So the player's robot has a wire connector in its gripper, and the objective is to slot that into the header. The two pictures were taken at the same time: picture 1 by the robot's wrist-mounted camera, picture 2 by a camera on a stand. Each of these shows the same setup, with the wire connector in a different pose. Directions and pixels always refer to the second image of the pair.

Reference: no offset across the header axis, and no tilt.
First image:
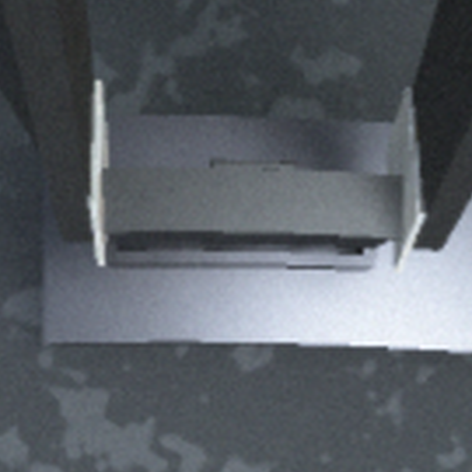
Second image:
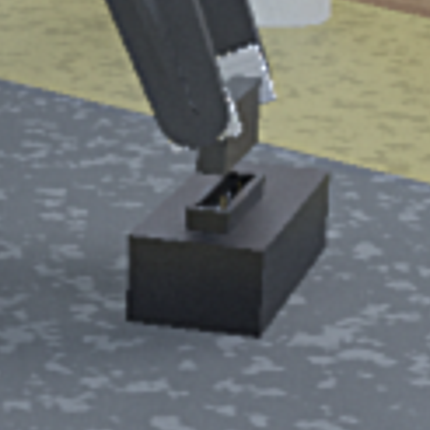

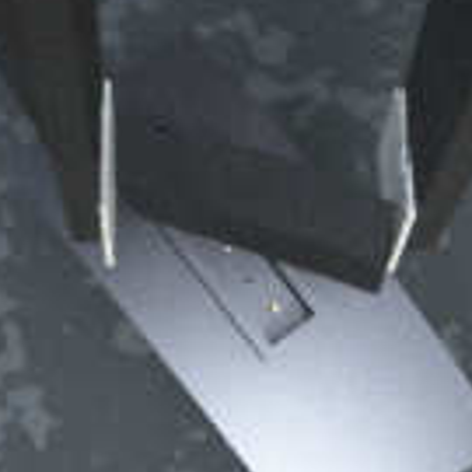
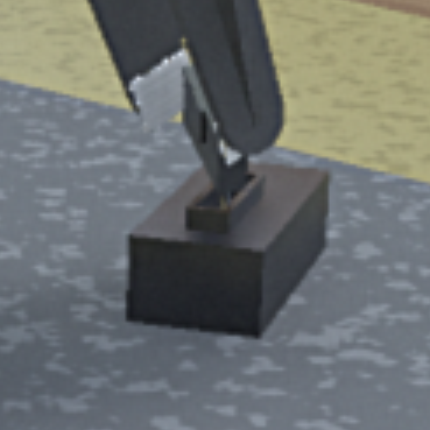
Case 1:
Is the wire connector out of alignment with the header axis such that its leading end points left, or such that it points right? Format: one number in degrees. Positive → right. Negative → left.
1

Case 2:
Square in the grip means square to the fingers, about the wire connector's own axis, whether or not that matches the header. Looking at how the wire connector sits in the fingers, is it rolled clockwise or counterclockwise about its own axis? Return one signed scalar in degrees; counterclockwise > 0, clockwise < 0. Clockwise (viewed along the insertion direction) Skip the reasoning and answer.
-22
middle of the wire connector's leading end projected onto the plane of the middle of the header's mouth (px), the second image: (212, 183)

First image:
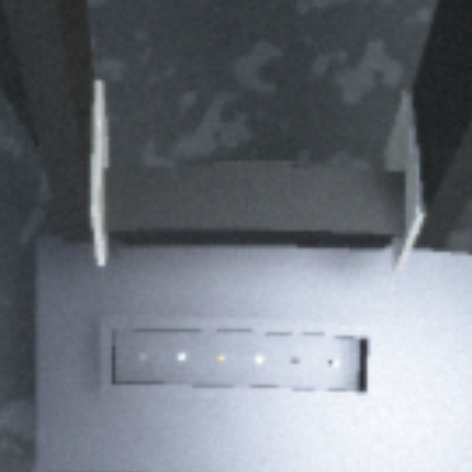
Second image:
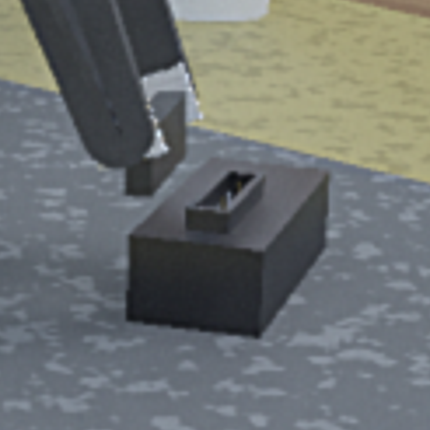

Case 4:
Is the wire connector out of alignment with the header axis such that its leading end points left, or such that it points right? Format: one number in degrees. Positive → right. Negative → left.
3

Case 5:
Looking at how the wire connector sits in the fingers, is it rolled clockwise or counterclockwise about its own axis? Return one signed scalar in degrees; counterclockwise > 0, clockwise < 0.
0
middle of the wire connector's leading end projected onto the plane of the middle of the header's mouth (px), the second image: (156, 180)

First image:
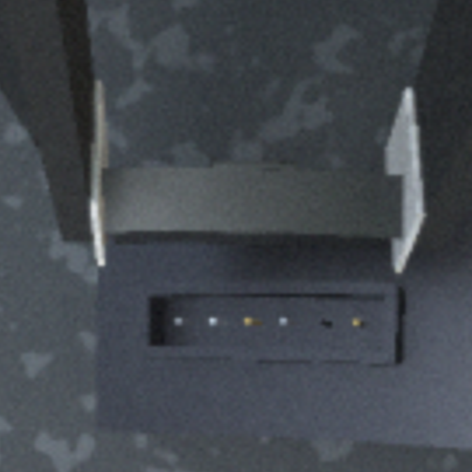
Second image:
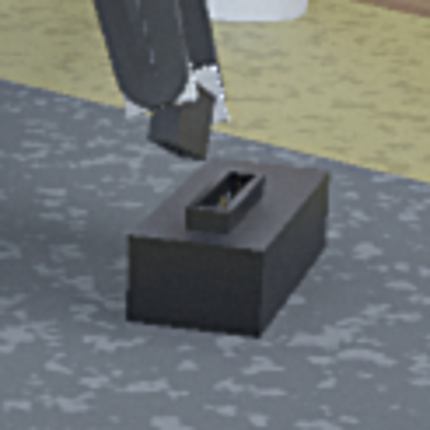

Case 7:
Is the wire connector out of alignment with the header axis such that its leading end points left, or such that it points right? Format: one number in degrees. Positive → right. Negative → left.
-7

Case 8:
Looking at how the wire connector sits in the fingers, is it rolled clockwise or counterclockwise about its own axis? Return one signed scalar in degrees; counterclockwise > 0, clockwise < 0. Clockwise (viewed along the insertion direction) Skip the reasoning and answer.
0
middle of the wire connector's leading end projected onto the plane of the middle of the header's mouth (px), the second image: (176, 183)

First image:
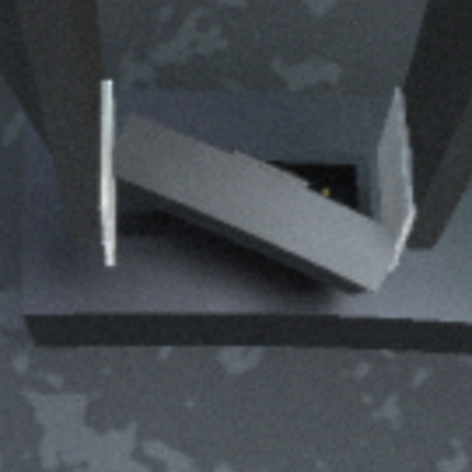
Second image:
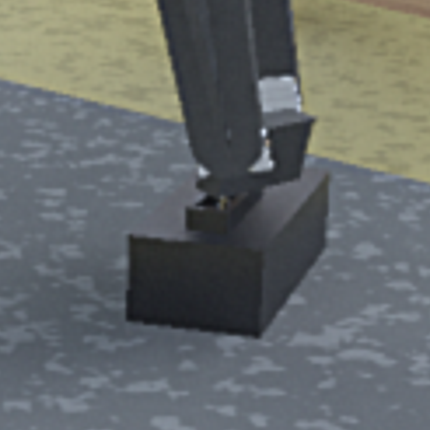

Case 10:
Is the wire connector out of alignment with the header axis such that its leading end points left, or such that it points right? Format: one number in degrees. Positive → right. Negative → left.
-10

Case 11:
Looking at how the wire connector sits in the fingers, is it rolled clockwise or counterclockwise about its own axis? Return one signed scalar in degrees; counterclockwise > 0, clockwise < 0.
-24
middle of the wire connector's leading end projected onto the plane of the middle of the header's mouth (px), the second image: (248, 190)
